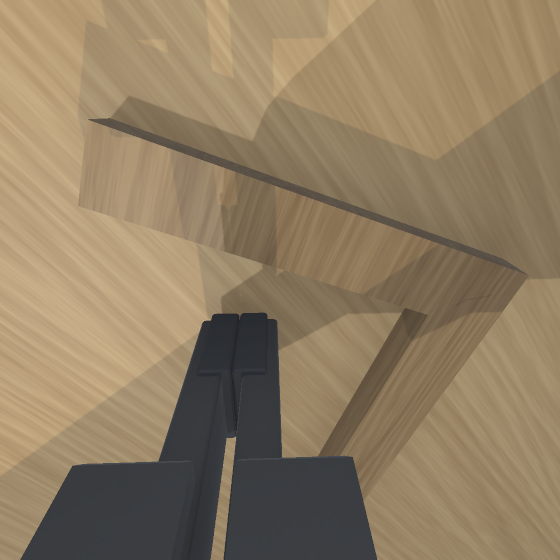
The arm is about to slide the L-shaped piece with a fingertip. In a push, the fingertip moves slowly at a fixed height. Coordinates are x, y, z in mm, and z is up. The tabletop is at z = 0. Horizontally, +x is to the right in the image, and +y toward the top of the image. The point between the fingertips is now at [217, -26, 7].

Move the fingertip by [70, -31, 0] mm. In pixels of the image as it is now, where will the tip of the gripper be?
[448, 412]

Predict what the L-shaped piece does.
It slides along with almost no turn.

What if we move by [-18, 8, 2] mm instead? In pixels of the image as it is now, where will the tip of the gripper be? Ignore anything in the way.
[177, 324]

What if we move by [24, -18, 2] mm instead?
[319, 392]

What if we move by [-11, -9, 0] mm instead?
[209, 368]
